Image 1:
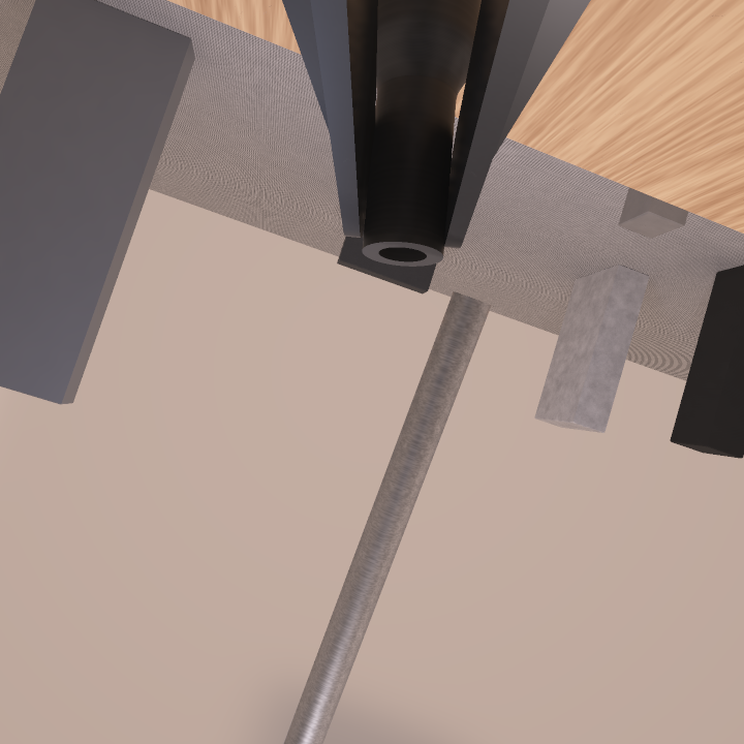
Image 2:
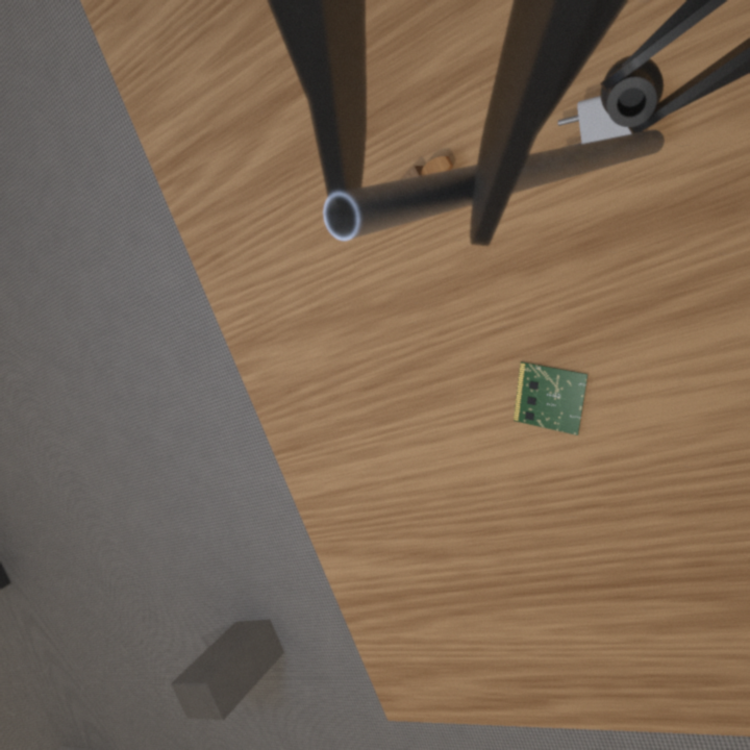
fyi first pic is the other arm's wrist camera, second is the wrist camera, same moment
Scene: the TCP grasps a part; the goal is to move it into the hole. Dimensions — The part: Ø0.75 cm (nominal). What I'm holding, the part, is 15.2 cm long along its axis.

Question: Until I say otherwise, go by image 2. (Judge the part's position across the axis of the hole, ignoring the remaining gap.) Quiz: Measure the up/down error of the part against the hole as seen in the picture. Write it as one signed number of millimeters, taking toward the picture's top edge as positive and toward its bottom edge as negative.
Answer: -10.8 mm
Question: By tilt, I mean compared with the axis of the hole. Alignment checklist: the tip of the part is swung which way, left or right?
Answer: right
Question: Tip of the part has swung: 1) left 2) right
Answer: 2
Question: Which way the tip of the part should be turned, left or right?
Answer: It should be turned to the left.
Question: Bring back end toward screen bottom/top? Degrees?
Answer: Toward screen bottom, 3.2°
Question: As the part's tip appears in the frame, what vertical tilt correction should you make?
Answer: Tip tilted up
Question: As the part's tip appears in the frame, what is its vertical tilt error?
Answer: Tip tilted down
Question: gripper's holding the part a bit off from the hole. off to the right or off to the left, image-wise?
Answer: to the right
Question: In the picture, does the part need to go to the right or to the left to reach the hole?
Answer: It needs to go to the left.
